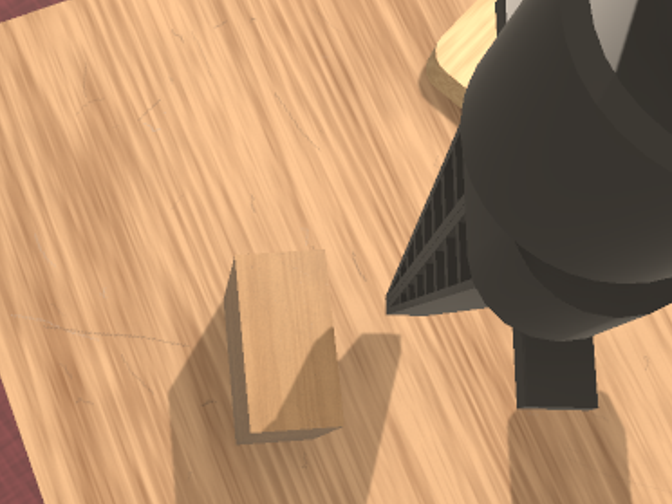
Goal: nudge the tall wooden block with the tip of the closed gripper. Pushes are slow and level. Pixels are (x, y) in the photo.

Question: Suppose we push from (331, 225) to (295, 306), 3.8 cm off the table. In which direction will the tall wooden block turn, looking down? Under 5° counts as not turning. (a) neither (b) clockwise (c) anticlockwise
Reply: a
